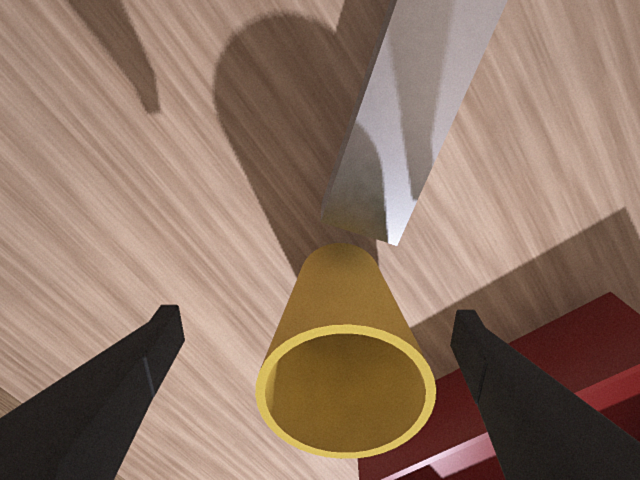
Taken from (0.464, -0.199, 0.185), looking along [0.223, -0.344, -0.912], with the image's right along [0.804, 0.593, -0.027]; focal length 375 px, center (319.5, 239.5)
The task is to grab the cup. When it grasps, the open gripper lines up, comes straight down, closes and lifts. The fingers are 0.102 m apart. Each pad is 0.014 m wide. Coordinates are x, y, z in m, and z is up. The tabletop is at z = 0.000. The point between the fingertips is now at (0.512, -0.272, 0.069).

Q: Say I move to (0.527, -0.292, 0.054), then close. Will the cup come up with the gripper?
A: Yes.

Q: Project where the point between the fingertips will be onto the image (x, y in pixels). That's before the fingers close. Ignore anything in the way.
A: (318, 350)

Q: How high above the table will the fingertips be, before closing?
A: 0.054 m
